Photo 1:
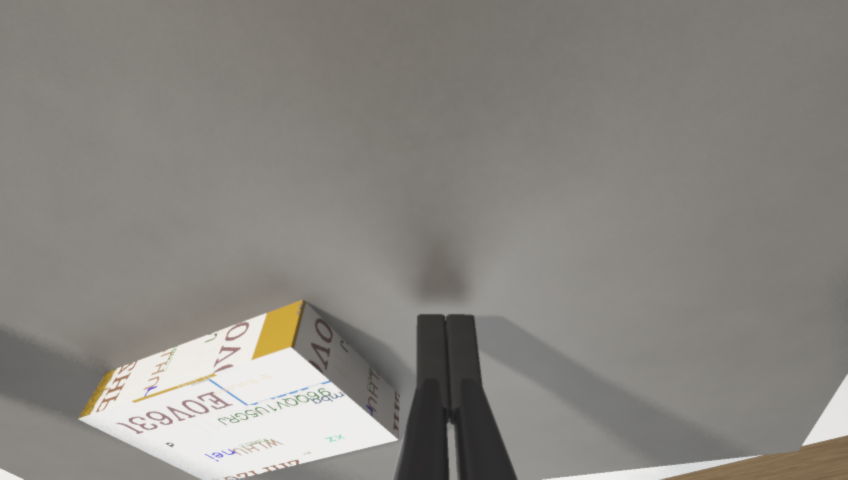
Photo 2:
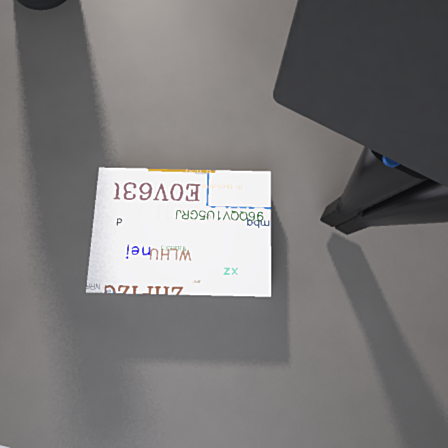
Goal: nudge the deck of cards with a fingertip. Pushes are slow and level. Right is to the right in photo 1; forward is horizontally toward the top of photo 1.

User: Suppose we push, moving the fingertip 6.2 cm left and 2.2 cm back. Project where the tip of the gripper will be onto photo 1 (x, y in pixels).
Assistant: (274, 362)

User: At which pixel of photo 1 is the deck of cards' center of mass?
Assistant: (251, 406)

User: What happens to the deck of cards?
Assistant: It slides, and turns counterclockwise by about 15° (seen from above).
